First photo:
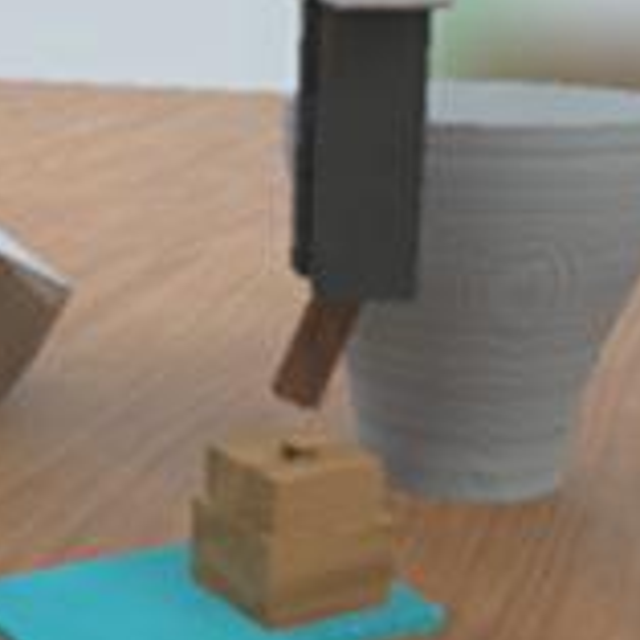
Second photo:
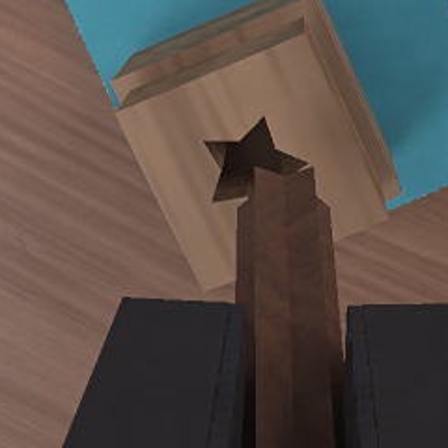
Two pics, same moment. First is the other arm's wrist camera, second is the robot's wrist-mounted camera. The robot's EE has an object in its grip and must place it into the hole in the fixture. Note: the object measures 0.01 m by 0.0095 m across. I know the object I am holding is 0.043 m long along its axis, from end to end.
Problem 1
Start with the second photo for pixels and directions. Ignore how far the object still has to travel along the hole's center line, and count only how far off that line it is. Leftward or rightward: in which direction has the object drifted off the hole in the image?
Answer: Rightward
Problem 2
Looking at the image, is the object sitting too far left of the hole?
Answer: No
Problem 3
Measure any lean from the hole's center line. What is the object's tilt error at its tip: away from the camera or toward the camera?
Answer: The tip is off by 21° toward the camera.
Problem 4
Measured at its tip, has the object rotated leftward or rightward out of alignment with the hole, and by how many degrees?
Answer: Leftward, 5°
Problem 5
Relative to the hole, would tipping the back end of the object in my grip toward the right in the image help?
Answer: No
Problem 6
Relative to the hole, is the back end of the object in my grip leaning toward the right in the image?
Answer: Yes
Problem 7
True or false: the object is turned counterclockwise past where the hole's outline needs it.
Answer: False
